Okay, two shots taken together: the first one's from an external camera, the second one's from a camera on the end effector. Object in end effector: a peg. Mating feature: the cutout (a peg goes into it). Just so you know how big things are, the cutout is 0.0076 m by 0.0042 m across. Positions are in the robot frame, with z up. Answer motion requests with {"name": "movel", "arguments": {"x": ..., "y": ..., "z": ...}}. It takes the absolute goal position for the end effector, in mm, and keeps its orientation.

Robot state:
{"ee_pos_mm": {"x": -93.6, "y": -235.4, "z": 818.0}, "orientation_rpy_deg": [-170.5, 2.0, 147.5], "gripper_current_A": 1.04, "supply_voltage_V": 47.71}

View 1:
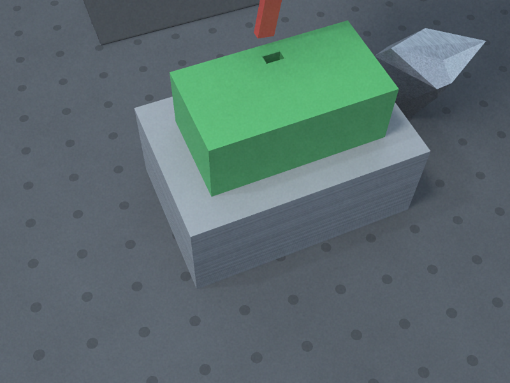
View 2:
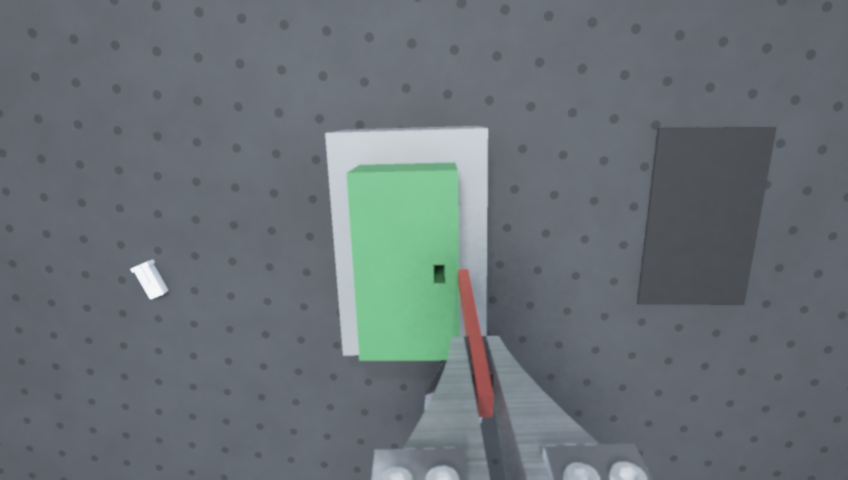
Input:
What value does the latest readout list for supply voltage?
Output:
47.71 V
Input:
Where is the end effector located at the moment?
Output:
{"x": -93.6, "y": -235.4, "z": 818.0}
